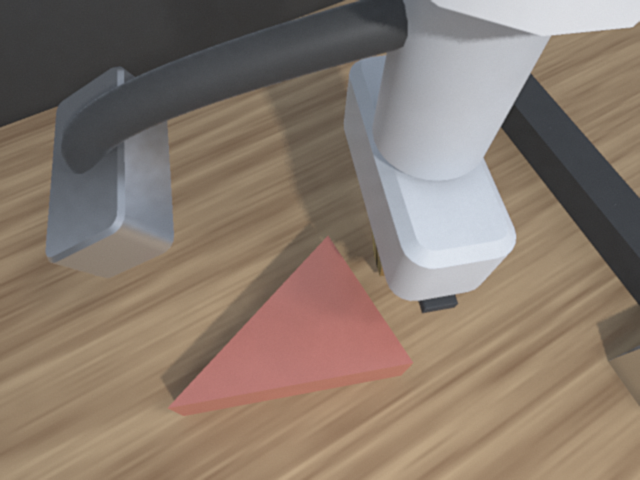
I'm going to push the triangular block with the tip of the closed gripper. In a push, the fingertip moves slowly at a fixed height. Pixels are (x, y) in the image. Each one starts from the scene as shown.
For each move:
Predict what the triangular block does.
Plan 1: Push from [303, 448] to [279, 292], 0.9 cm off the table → It slides, and turns clockwise by about 35° (seen from above).
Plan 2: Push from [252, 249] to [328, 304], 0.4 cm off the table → It slides, and turns clockwise by about 30° (seen from above).
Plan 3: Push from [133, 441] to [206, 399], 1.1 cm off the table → It slides along with almost no turn.
